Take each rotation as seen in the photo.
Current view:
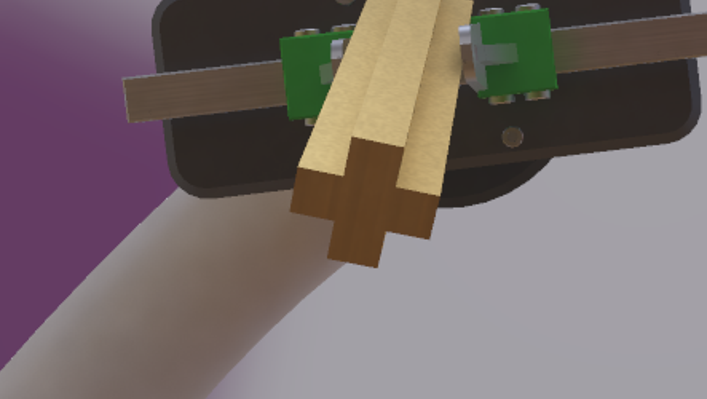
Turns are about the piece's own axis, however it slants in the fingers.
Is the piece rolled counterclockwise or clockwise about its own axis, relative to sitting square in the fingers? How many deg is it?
clockwise, 20°

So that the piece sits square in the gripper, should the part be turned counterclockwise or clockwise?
counterclockwise
